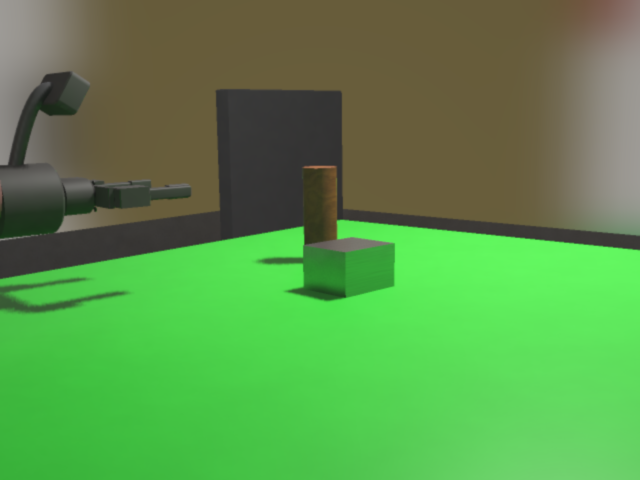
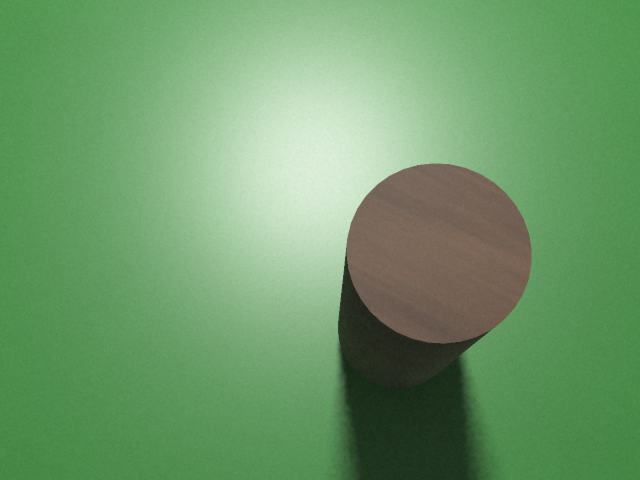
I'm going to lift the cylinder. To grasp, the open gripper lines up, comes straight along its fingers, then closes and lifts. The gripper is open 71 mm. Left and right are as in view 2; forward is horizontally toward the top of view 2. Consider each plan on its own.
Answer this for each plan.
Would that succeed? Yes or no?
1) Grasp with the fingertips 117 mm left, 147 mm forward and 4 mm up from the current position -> No
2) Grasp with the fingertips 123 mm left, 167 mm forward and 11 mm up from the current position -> Yes
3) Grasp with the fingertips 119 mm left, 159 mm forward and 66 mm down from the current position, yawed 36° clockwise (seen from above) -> Yes
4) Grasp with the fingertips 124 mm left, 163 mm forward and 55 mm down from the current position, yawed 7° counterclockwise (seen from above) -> Yes
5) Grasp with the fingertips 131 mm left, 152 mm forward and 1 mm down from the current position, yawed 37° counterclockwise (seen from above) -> Yes
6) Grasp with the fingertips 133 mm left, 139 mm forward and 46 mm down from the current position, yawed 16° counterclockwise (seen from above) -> No
